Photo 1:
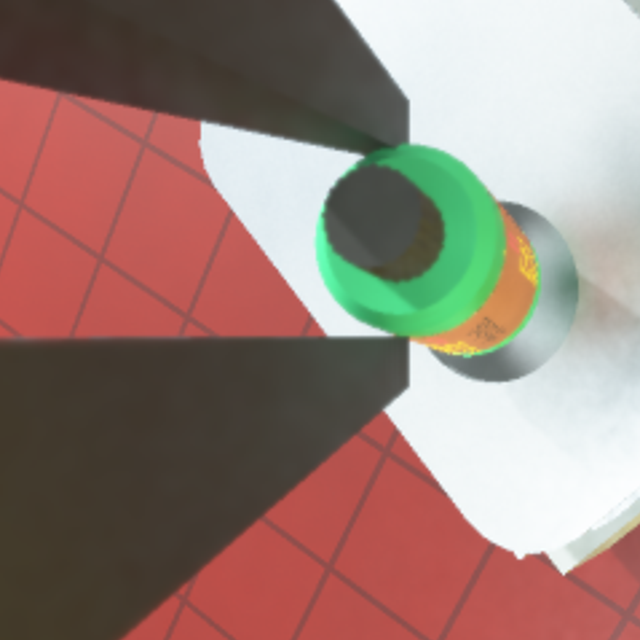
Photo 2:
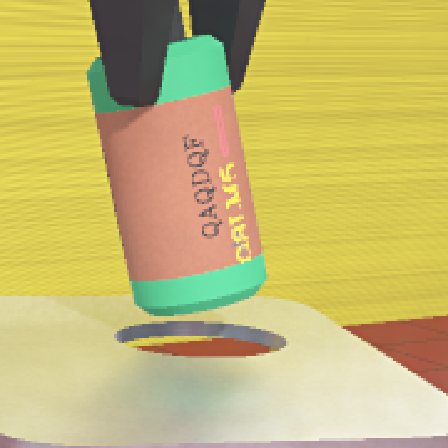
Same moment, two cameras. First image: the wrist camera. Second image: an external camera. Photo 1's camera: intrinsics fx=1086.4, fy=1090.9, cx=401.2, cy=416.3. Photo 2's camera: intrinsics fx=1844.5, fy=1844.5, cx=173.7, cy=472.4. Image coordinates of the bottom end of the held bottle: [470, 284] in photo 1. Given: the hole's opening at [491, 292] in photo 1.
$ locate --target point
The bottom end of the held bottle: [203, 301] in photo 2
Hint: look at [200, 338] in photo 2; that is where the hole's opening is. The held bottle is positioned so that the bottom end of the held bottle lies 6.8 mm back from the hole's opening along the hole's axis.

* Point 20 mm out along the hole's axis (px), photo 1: [438, 288]
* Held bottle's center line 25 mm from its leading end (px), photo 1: [434, 259]
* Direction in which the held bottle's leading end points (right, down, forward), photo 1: [0.26, 0.02, 0.97]
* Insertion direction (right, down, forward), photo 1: [0.47, -0.07, 0.88]
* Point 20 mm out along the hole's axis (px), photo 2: [205, 223]
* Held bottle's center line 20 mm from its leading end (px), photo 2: [180, 185]
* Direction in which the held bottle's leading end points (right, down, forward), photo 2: [0.20, 0.95, 0.25]
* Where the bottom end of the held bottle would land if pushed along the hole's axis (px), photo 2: [201, 340]
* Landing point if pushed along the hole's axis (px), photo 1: [487, 285]
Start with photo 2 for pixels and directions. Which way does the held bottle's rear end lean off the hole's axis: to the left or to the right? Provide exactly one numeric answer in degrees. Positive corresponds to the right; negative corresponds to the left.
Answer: -14
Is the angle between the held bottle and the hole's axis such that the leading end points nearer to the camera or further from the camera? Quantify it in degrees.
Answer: 1 degree nearer
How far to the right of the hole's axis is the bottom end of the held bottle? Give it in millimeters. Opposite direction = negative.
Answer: 0.2
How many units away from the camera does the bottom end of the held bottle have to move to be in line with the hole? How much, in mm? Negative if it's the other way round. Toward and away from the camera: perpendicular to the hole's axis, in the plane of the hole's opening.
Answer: 1.3
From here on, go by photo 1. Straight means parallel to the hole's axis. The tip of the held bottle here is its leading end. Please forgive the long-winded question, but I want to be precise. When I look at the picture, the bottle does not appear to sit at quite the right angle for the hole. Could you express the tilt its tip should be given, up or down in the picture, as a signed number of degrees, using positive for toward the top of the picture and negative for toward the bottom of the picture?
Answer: +7°
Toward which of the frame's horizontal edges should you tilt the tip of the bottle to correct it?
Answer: Toward the top edge
